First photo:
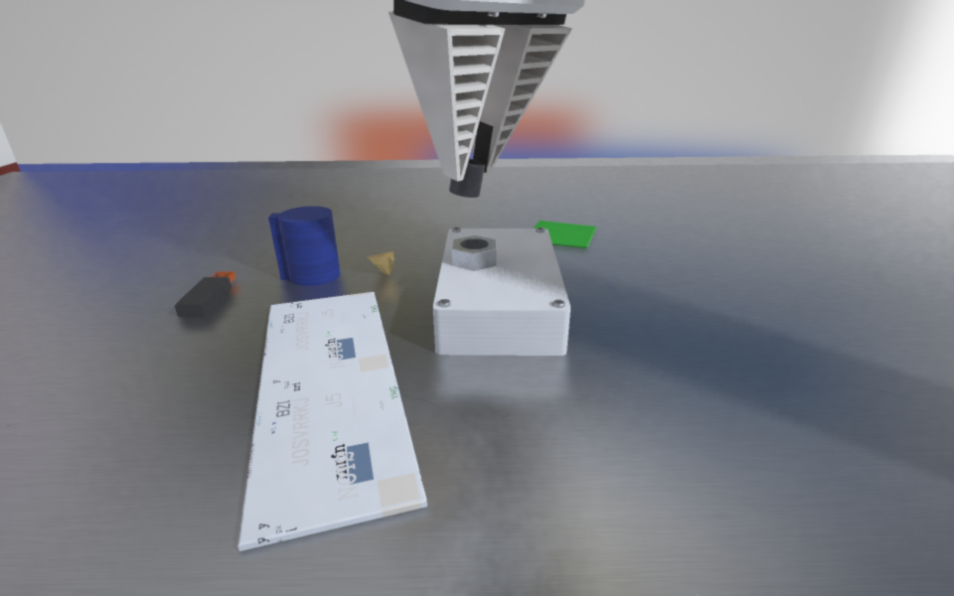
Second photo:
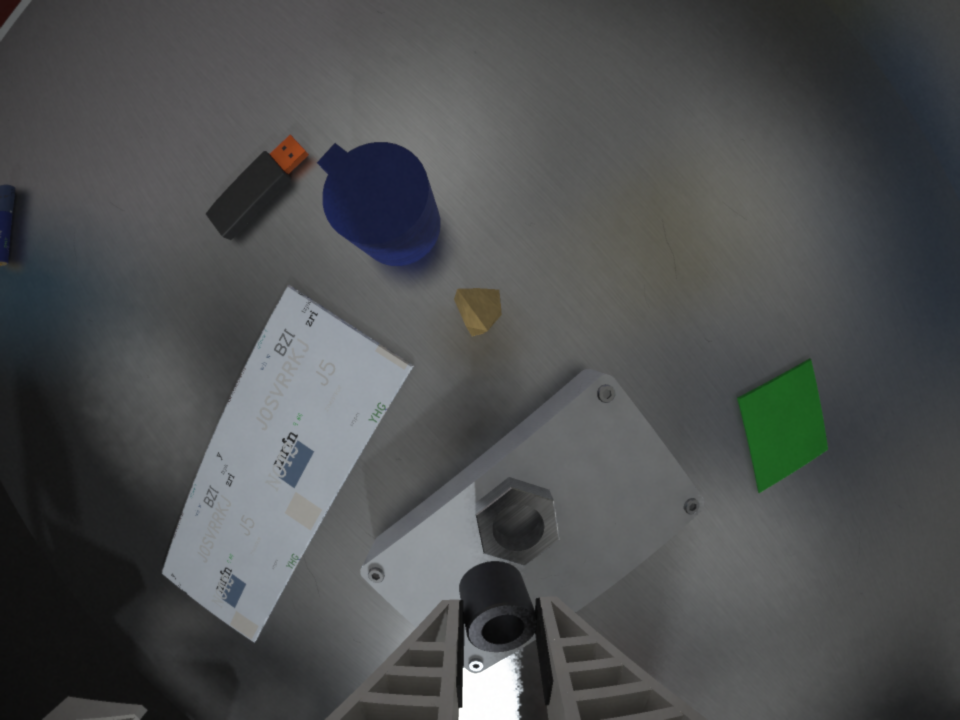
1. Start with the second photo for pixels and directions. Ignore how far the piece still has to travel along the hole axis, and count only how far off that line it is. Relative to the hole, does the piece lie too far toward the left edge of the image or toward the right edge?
It lies too far toward the left edge.
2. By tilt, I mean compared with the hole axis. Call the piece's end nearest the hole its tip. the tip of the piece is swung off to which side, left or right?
left
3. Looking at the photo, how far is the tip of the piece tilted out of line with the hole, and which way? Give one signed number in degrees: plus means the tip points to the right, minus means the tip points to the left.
-7°
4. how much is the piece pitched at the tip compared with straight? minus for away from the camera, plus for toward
+8°
